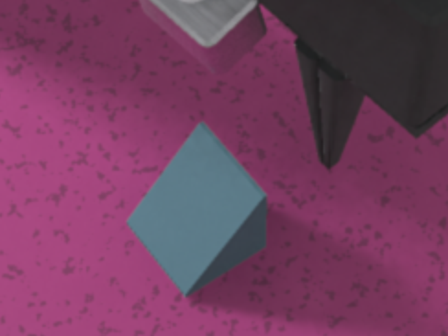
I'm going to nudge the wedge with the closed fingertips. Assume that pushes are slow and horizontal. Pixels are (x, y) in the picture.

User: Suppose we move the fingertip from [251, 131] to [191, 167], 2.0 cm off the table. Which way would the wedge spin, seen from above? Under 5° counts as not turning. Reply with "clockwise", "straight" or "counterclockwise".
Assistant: counterclockwise

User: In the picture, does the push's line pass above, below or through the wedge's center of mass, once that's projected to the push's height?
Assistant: Above it

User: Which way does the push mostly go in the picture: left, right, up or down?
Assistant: left
